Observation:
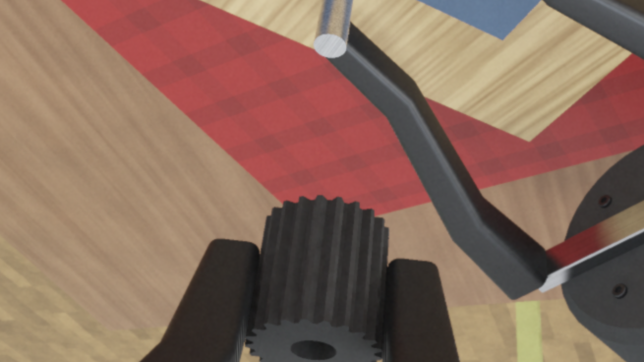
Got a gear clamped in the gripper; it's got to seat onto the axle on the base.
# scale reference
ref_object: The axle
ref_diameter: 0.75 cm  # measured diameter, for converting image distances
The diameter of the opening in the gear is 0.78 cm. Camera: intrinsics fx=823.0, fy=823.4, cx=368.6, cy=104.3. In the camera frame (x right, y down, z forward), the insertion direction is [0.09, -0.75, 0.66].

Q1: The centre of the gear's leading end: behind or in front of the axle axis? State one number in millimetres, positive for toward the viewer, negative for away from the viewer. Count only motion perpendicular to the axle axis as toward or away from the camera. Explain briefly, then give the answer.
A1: Leading end at (327,230), axle at (329,46)
Gap along the axis ≈ 51.3 mm
Pushed straight on, it lands at (354,37)
Its miss has a component of 12.7 px toward the viewer
Scale that way ≈ 3.12 px/mm
Offset = 12.7 / 3.12 = 4.1 mm
So: 4.1
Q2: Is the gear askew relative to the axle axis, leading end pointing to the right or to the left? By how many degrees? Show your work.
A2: Leading end at (327,230)
20 mm back along its center line: (315,331)
If it were straight, that would be at (313,330)
The difference has a component of 2.6 px to the right
At about 5.91 px/mm, that's 2.6 / 5.91 = 0.4 mm
Its tail end leans asin(0.4 / 20) = 1° that way, so its leading end points to the left
So: 1 degree left
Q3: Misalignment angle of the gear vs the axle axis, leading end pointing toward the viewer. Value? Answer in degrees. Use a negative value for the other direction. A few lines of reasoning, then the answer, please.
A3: If it were straight, the gear would be seen about 58° from end-on
It's seen about 59° from end-on
Its tail end leans 59 - 58 = 1° away from the viewer, so its leading end points toward the viewer
So: 1
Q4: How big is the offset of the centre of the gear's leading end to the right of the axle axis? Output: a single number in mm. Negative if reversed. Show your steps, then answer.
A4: Leading end at (327,230), axle at (329,46)
Gap along the axis ≈ 51.3 mm
Pushed straight on, it lands at (354,37)
Its miss has a component of 23.0 px to the right
Scale that way ≈ 4.4 px/mm
Offset = 23.0 / 4.4 = 5.2 mm
So: 5.2
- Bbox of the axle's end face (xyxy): [313, 34, 346, 57]
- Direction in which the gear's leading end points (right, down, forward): [0.07, -0.76, 0.65]
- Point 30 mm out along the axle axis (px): (312,148)
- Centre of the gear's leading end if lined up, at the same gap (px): (297,237)
